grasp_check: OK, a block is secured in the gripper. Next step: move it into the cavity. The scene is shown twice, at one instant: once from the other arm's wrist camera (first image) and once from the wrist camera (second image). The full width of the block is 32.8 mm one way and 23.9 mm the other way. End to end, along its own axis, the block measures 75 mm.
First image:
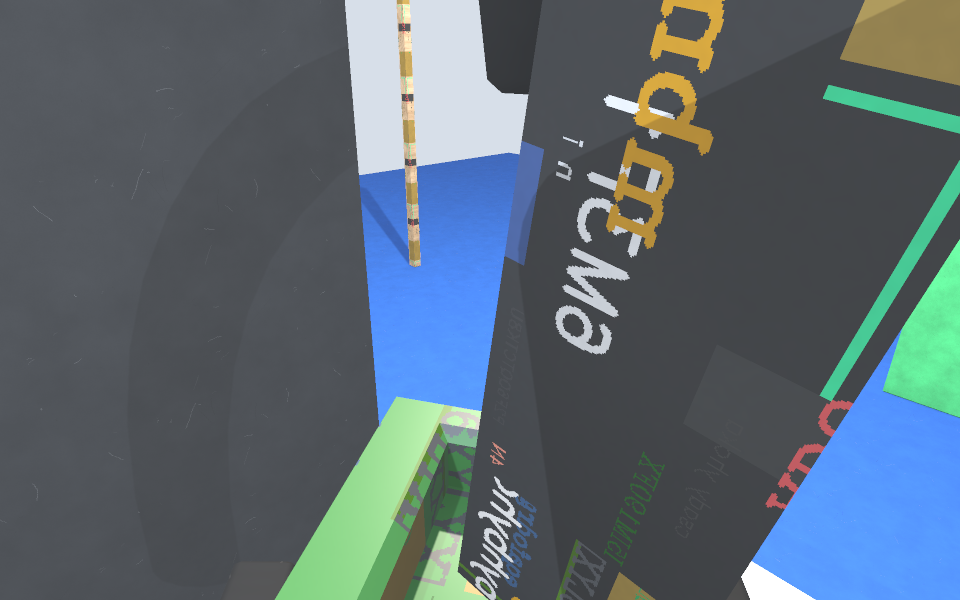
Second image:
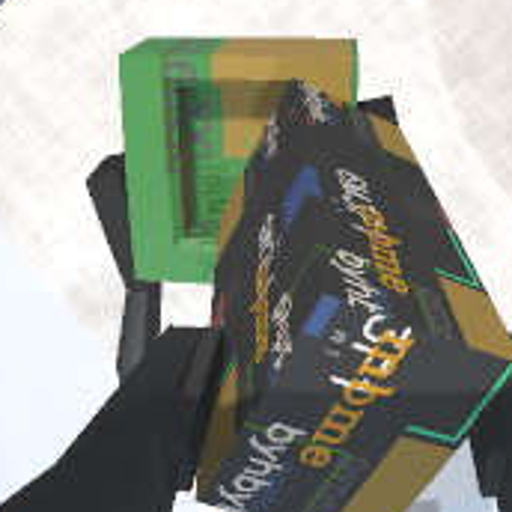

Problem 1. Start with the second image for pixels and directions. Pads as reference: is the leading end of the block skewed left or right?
Left
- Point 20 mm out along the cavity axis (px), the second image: (219, 206)
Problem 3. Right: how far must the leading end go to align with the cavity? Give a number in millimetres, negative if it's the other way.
-14.2
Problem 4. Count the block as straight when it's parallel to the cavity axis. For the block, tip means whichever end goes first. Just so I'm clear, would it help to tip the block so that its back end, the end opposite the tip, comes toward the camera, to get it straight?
Yes
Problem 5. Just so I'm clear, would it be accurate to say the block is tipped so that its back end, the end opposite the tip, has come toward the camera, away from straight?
No
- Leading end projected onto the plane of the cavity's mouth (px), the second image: (309, 170)
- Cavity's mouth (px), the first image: (499, 533)
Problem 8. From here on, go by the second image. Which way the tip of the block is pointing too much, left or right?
It points too much to the left.
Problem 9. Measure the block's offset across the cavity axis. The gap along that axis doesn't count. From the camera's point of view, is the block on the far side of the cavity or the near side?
The near side
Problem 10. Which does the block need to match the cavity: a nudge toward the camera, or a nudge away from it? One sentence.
It needs a nudge away from the camera.
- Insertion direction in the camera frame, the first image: [-0.01, 0.87, 0.49]
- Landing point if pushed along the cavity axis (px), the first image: (613, 556)
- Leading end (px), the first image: (615, 546)
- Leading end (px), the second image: (308, 173)
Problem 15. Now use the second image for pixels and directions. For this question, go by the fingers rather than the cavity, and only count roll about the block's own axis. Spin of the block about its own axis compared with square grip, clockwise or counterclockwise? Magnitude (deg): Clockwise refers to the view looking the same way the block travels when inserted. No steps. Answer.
Clockwise, 27°
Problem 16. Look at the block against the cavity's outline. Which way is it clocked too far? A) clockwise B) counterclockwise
A
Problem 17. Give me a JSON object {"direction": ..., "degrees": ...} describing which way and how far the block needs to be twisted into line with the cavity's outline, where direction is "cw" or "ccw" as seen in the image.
{"direction": "ccw", "degrees": 26}
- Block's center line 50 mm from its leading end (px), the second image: (332, 317)
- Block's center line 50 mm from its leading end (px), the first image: (767, 171)
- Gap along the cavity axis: 1.9 mm
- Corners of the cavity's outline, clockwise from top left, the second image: (173, 88), (296, 90), (296, 245), (182, 241)
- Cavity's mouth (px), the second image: (236, 169)
